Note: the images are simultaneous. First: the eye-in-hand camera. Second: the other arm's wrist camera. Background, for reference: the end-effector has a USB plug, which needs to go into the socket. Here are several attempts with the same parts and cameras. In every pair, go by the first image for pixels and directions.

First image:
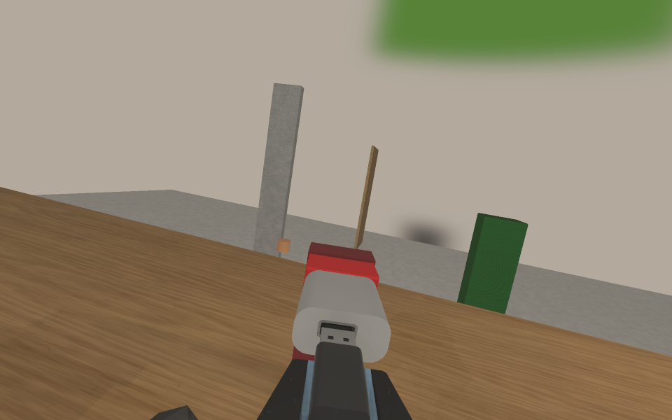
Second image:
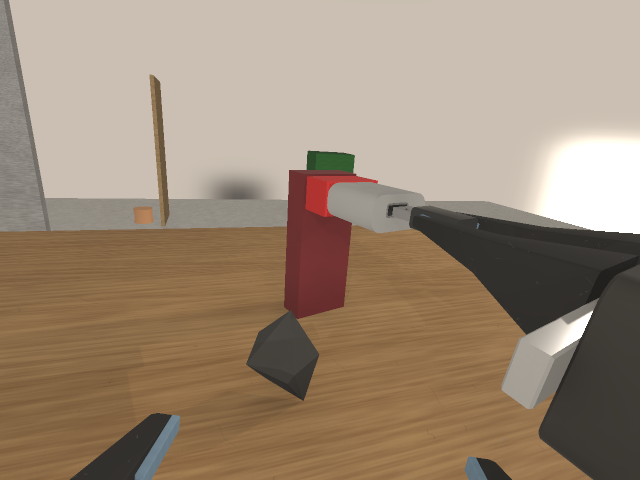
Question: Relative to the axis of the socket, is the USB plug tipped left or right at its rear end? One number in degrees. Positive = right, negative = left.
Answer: 0

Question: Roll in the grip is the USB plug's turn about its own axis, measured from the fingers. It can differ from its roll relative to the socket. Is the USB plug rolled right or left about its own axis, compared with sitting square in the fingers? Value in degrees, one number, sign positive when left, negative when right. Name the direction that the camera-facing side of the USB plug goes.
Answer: 0

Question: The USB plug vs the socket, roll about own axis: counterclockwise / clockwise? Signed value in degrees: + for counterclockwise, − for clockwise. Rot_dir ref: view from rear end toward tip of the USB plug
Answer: 0

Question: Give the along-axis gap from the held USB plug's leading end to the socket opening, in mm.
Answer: 2.6 mm

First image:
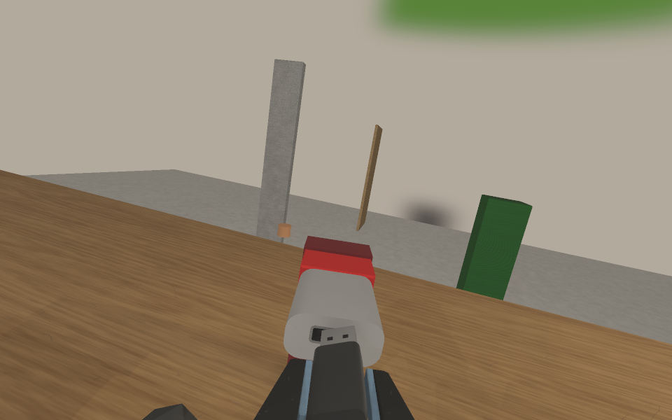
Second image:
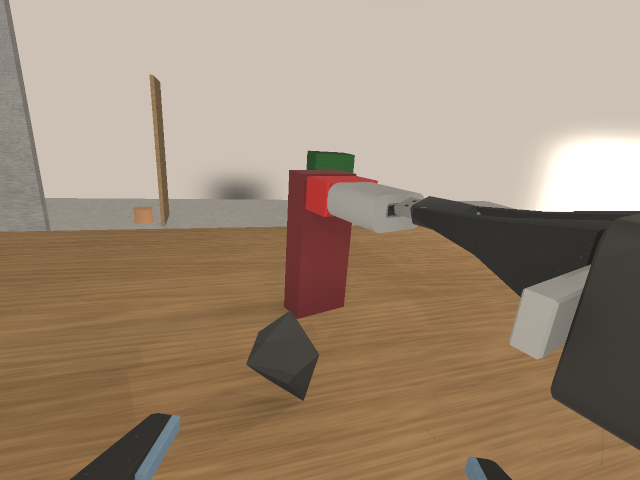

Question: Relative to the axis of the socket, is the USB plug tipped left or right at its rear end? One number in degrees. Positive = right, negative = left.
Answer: -1

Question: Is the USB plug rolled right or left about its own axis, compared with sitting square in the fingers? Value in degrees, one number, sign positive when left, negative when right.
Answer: 20

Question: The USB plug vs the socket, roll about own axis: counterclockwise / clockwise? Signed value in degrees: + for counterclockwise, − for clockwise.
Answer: 20

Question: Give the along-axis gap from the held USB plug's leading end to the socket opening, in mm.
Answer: 0.3 mm

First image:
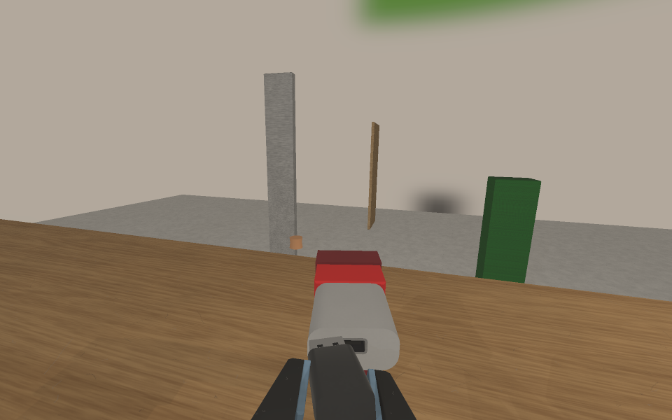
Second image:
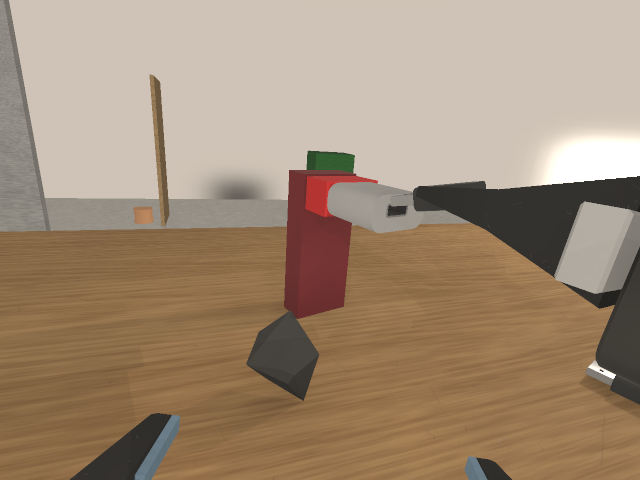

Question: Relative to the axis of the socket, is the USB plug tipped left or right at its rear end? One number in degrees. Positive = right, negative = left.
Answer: 10

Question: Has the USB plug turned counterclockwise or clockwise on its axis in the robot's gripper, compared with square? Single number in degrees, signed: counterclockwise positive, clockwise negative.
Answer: 12

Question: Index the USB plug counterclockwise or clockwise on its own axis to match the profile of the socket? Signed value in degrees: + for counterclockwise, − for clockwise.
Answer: -3

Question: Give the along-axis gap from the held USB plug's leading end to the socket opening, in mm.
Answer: 7.9 mm

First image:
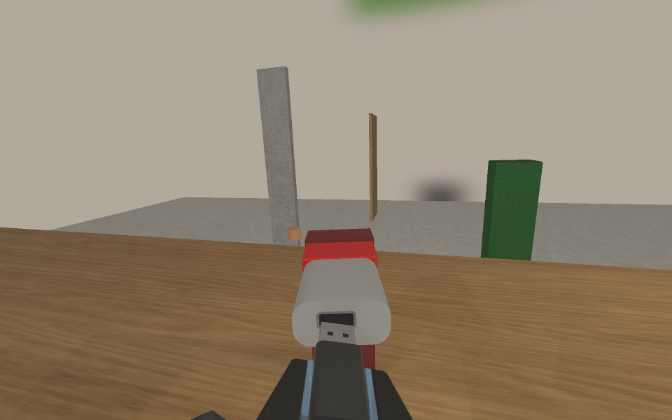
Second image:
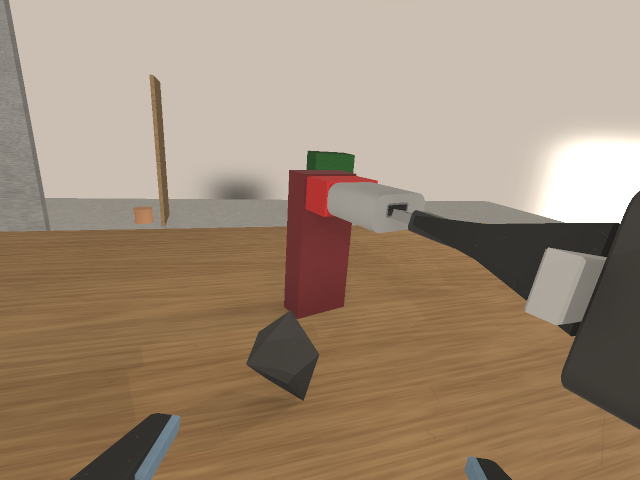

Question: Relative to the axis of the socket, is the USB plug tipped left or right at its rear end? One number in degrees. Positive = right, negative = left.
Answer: 1

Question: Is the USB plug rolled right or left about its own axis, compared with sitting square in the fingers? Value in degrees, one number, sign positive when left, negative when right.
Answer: 0

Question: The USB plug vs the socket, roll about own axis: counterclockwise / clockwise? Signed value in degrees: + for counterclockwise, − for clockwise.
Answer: -11

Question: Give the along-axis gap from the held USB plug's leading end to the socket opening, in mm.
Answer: 2.3 mm
